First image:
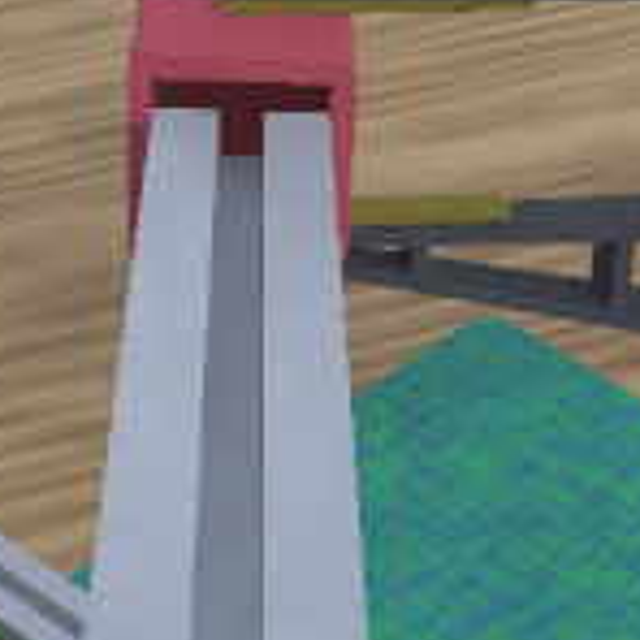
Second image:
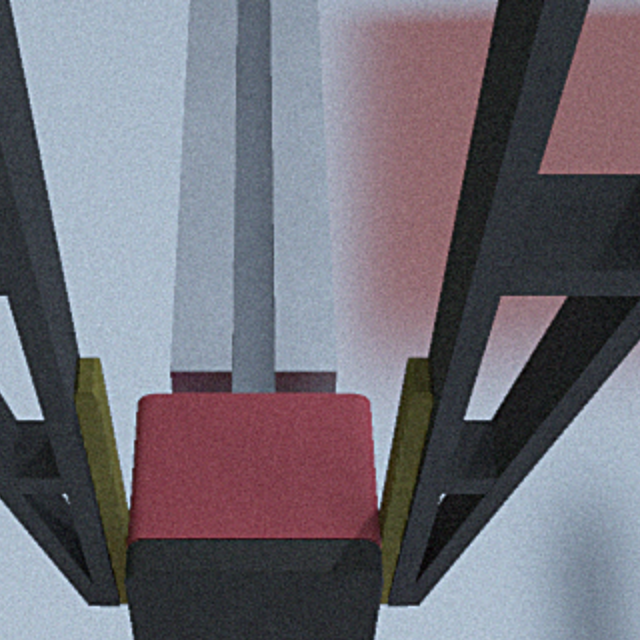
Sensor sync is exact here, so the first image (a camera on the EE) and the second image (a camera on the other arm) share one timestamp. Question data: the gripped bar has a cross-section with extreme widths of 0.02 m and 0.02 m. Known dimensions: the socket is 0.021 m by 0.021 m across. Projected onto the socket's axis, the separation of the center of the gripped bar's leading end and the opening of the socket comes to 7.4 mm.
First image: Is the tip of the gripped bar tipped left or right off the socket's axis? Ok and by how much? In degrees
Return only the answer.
0.0 deg
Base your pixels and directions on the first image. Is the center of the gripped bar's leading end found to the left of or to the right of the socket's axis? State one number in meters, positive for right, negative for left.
0.0000
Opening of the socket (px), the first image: (240,164)
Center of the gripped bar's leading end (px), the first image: (239,190)
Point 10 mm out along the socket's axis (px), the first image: (238,200)
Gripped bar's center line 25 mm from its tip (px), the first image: (236,292)
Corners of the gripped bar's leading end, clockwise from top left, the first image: (153,107), (329,113), (320,269), (152,264)
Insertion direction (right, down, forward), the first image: [-0.01, -0.52, 0.85]
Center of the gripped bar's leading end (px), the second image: (253,432)
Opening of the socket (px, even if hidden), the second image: (253,475)
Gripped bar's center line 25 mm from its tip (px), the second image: (253,299)
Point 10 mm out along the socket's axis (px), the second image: (253,416)
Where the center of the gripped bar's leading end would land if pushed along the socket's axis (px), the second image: (253,475)
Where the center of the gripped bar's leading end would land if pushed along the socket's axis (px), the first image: (239,164)
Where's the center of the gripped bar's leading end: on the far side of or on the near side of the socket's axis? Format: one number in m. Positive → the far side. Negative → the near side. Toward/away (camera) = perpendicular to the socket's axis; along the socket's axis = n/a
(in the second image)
0.0000
